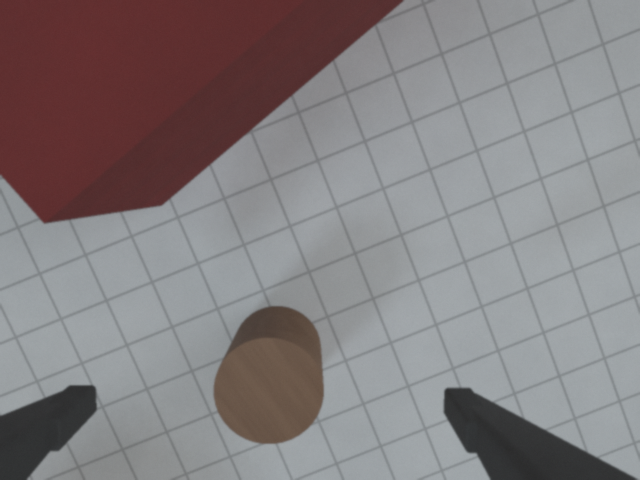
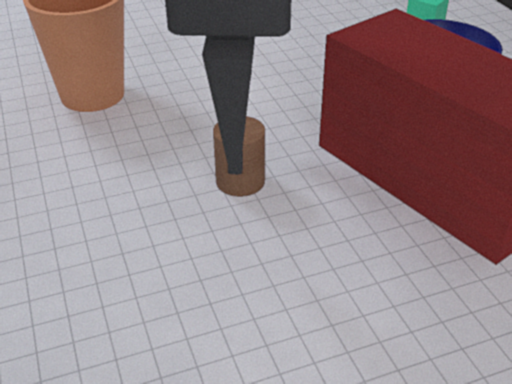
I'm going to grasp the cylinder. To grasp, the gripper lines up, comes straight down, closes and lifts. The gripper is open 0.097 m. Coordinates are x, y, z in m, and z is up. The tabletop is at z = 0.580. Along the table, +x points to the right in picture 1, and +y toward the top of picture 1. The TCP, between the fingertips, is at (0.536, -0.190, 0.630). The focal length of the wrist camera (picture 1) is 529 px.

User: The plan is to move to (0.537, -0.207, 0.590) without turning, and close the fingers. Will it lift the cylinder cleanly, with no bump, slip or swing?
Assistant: No
